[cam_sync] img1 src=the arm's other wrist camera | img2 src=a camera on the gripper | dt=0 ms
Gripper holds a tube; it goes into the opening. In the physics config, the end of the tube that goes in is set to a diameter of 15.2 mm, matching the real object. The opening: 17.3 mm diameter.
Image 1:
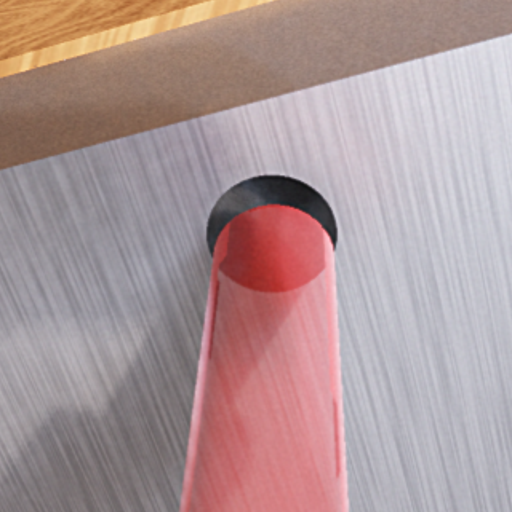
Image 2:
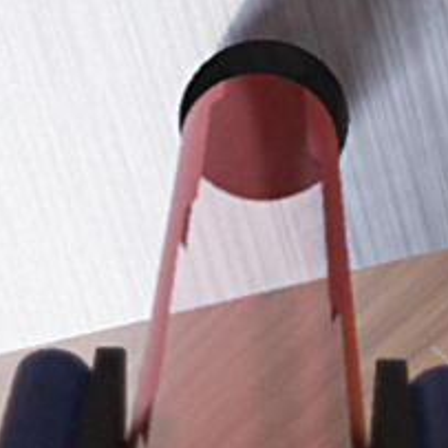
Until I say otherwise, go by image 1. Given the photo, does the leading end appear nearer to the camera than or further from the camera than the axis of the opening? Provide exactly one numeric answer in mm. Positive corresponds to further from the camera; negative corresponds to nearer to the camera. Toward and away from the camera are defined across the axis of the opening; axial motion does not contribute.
-0.2
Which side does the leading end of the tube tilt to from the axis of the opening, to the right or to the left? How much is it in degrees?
0.0°
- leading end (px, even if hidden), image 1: [273, 256]
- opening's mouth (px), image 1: [271, 235]
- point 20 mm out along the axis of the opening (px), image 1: [268, 311]
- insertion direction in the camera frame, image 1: [0.05, -0.56, 0.83]
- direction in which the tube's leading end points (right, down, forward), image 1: [0.05, -0.55, 0.83]
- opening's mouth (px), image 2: [263, 122]
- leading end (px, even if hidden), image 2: [258, 145]
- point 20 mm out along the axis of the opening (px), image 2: [260, 194]
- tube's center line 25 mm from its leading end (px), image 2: [254, 248]
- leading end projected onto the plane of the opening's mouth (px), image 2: [259, 124]
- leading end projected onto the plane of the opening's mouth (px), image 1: [274, 233]
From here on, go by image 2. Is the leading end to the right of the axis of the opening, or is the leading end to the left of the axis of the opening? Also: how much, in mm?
left, 0.4 mm
